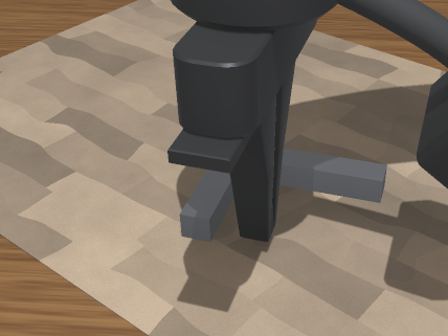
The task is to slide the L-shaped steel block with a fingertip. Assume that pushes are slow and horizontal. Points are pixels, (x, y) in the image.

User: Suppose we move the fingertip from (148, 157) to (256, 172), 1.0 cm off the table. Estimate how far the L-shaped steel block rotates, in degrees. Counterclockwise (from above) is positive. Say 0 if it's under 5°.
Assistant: 0
